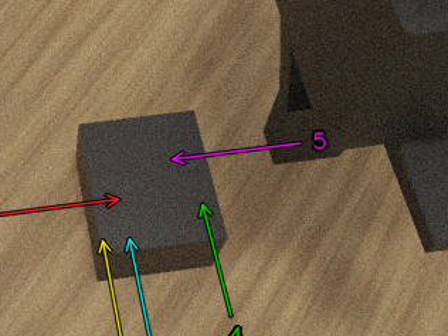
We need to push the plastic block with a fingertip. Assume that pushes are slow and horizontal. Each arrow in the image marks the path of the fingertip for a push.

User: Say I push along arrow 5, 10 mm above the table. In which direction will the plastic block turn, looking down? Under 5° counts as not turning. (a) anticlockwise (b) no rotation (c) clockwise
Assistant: a
